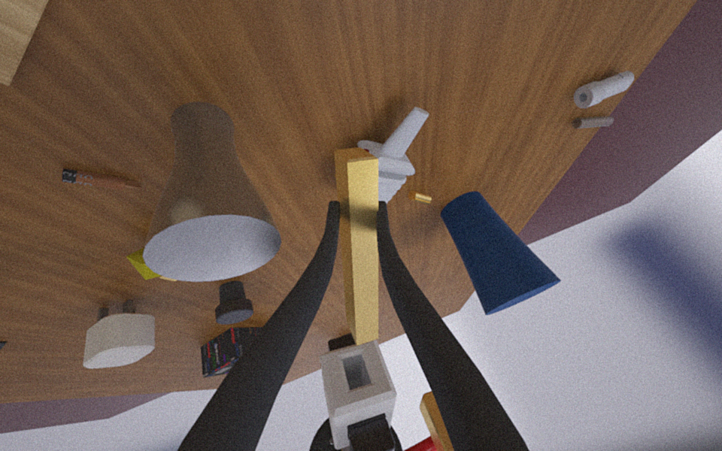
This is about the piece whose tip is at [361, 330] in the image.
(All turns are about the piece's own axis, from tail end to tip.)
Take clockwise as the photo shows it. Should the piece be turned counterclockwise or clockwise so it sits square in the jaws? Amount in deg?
Clockwise, 19.9°
